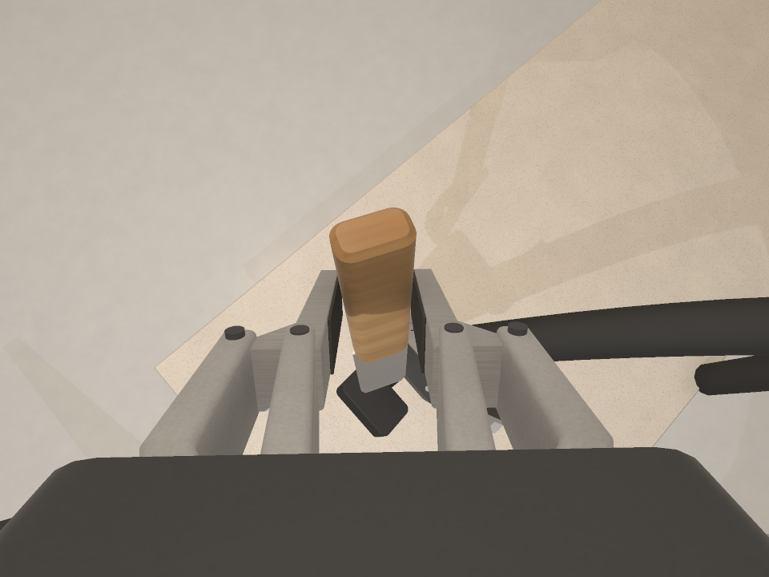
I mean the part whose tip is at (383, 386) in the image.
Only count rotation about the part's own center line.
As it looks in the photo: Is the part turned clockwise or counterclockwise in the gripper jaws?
Counterclockwise

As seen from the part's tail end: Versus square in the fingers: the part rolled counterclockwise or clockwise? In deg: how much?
Counterclockwise, 19°
